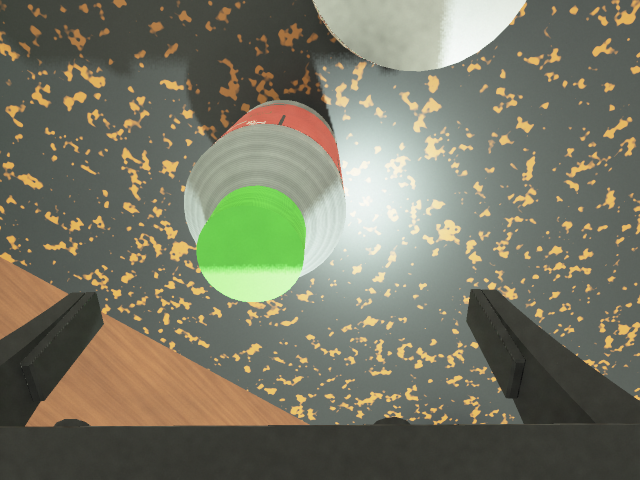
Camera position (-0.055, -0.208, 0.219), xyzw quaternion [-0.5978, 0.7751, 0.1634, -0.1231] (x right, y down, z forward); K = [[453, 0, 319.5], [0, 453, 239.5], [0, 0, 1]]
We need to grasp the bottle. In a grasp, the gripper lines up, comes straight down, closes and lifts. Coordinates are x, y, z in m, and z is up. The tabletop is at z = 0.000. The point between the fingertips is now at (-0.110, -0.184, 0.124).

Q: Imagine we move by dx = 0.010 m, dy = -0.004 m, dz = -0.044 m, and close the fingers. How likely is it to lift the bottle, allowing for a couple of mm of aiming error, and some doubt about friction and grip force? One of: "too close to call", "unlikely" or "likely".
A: likely

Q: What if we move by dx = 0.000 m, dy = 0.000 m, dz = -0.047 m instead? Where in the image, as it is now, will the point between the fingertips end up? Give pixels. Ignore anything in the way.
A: (294, 231)

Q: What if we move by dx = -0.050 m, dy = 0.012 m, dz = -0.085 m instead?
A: (303, 304)

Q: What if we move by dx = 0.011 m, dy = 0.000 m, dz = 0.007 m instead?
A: (267, 284)

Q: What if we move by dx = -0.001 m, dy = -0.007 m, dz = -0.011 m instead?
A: (312, 281)
